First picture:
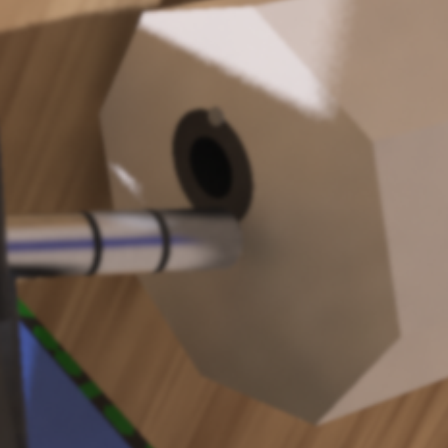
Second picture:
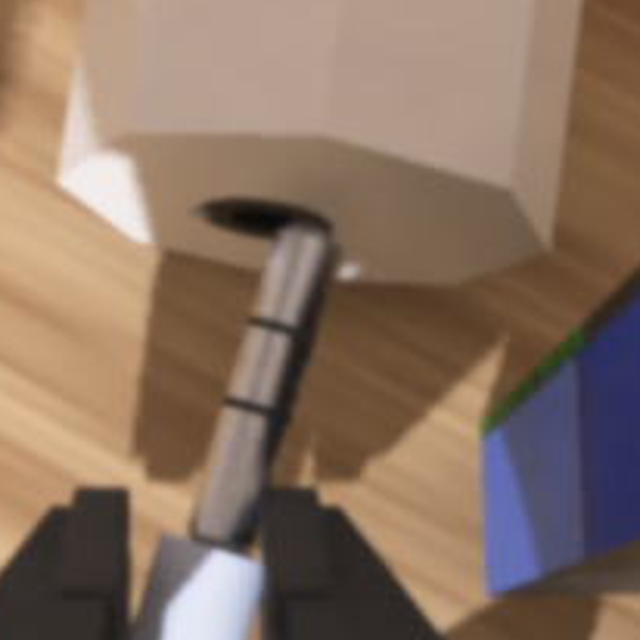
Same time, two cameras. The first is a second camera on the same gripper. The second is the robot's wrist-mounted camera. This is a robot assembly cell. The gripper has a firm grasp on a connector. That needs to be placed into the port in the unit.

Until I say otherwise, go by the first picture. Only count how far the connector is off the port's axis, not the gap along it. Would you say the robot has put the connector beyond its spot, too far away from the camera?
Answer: No

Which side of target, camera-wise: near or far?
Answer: Near.

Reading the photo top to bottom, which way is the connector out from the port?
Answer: Toward the bottom

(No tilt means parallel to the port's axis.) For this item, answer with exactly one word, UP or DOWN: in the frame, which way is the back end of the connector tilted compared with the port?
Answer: UP

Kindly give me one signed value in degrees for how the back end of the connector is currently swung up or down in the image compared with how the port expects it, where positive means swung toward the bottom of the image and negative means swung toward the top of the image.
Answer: -11°
